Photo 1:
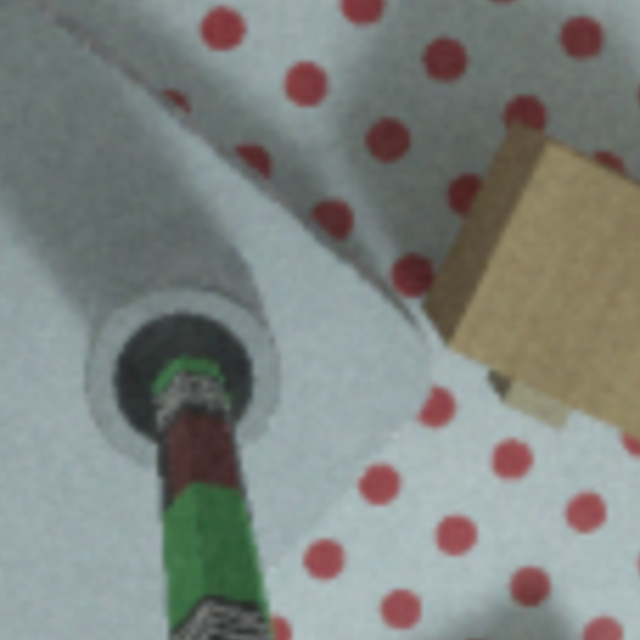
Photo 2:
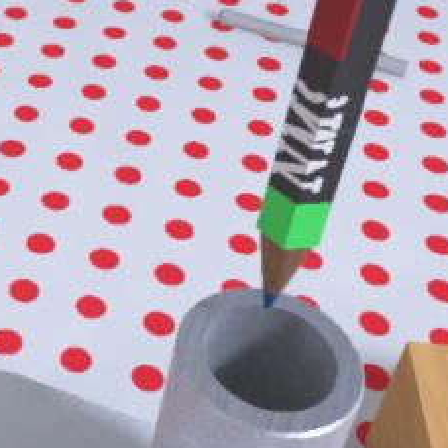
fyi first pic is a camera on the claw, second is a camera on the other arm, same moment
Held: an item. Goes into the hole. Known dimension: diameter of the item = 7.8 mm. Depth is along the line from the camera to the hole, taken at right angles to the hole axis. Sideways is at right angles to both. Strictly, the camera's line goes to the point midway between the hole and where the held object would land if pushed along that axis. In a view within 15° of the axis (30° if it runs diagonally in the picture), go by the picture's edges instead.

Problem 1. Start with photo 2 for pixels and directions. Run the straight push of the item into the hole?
Yes. It's lined up and straight, so slide it straight in.
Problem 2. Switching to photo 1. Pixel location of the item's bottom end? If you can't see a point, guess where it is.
(186, 363)
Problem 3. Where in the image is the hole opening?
(183, 381)
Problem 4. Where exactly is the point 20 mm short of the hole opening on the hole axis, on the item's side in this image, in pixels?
(189, 424)
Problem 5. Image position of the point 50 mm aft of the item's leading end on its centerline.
(203, 487)
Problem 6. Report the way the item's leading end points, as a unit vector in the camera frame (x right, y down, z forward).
[0.02, -0.42, 0.91]
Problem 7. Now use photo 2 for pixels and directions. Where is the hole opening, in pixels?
(269, 355)
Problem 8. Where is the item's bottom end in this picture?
(266, 306)
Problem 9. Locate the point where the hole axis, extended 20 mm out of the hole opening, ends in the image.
(307, 233)
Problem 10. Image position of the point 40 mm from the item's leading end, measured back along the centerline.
(350, 20)
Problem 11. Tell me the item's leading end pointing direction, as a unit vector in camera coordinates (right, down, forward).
[-0.06, 0.80, 0.60]
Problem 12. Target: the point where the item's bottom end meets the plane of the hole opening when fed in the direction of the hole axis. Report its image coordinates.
(258, 335)
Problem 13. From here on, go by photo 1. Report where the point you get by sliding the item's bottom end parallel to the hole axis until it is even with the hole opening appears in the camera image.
(185, 353)
